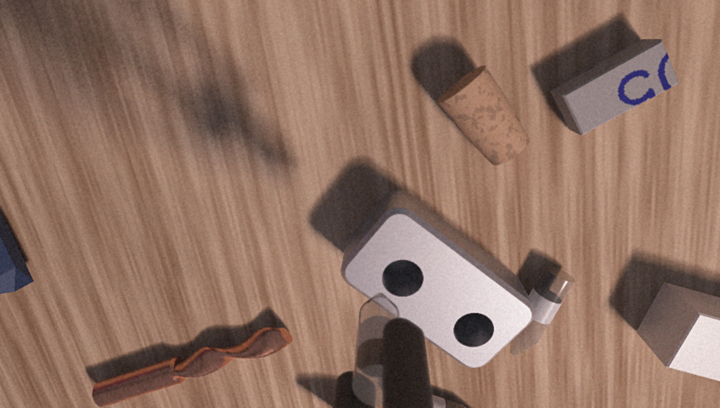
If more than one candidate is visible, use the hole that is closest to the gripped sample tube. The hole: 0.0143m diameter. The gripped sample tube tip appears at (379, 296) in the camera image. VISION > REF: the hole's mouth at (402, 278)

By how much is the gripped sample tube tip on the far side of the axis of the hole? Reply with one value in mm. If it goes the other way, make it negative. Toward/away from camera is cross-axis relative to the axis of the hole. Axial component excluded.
-6.4

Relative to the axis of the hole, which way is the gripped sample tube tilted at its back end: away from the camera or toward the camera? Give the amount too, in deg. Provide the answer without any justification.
0 deg

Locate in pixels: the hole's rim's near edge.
(402, 259)

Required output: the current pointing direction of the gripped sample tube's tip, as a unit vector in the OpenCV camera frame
[0.05, -0.33, 0.94]

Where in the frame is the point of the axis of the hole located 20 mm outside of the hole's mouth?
(404, 310)

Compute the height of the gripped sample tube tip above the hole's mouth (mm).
22.8 mm

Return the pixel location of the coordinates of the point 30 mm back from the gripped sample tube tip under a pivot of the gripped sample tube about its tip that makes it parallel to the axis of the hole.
(378, 362)

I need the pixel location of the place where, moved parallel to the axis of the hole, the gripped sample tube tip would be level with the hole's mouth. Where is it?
(380, 262)
